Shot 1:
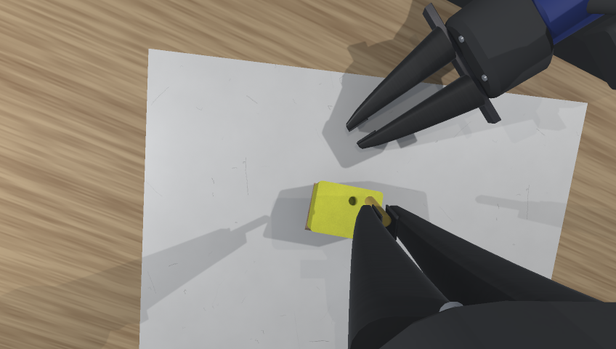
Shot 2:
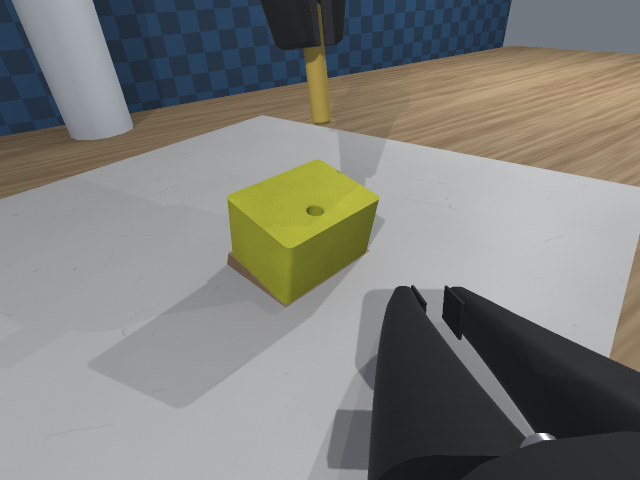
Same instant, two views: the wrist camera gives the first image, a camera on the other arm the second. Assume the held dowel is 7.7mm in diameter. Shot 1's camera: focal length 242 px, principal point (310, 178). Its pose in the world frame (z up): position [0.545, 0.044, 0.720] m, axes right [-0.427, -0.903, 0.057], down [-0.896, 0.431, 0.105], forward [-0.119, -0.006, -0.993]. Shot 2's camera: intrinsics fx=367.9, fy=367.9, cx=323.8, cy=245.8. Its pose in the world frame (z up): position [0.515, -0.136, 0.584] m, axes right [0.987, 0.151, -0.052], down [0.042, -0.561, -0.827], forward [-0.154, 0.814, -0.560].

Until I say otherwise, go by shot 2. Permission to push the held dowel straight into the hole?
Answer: No. Tilt the held dowel's tail end 13° to the right and 15° toward the viewer, pivoting on its tip. Move the held dowel 0.7 mm to the right. Then slide it straight in.
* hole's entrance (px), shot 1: (353, 200)
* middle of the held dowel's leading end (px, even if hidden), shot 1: (369, 200)
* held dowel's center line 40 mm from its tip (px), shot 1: (385, 221)
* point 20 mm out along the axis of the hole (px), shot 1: (359, 200)
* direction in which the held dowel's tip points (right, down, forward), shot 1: [0.01, -0.22, 0.98]
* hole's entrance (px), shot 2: (315, 210)
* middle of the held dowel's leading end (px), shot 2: (322, 123)
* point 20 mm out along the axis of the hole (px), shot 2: (318, 173)
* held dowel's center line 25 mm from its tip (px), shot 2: (314, 52)
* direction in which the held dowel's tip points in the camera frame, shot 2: [0.11, 0.88, 0.46]
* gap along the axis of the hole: 43.1 mm
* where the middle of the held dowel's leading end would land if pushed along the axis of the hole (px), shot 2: (313, 210)
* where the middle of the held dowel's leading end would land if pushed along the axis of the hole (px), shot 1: (353, 201)
